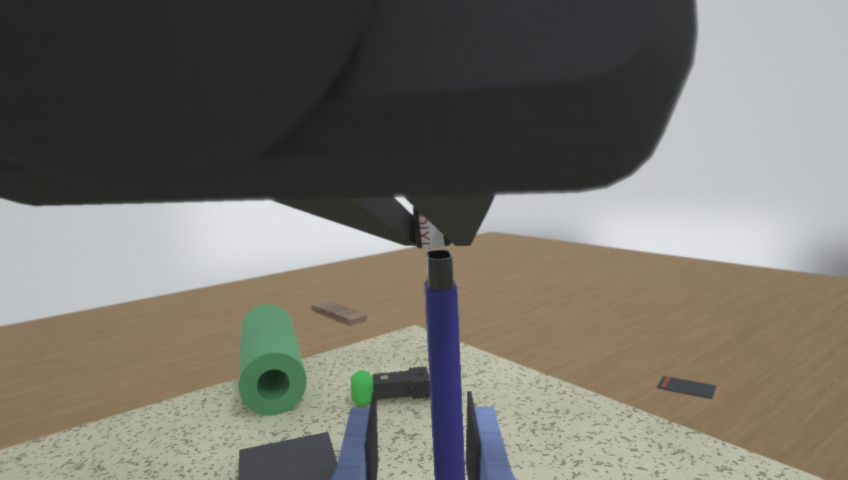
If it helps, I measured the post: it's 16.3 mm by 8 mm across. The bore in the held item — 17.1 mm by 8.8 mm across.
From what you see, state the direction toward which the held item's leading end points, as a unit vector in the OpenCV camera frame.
[0.10, 0.98, 0.18]
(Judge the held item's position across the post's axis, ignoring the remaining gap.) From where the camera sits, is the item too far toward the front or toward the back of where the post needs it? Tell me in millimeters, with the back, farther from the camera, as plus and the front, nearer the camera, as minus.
+2 mm
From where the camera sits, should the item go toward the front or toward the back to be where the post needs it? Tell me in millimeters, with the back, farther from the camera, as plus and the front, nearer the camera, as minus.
-2 mm
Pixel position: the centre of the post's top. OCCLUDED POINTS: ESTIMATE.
(438, 254)
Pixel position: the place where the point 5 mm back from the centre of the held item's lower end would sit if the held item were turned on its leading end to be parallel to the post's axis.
(434, 227)
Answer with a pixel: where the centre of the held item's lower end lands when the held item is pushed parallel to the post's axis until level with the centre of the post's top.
(435, 252)
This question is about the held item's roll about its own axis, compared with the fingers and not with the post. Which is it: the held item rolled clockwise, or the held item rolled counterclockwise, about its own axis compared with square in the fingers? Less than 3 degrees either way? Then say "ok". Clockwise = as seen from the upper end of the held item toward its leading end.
counterclockwise
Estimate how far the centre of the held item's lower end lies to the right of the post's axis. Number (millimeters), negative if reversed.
-1
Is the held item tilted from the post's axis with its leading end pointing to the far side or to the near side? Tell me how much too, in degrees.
far side, 0.3 degrees
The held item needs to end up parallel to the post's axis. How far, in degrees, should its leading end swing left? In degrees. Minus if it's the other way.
3.0
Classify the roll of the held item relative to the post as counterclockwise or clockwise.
clockwise
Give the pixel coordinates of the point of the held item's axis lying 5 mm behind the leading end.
(433, 227)
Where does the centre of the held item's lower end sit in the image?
(434, 242)
